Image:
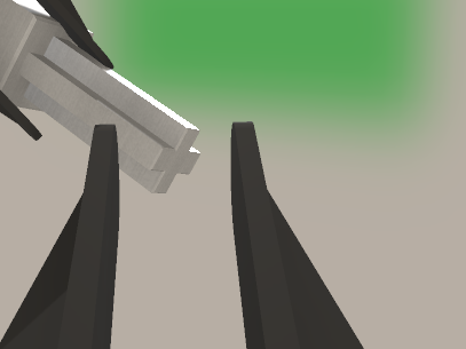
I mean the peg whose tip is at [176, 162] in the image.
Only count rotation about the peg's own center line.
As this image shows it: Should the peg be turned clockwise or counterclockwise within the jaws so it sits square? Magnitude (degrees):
clockwise, 26°

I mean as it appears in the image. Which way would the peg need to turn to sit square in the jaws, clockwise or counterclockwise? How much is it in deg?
clockwise, 26°

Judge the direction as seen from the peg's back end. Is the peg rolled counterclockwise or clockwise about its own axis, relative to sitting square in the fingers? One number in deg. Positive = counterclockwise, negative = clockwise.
-26
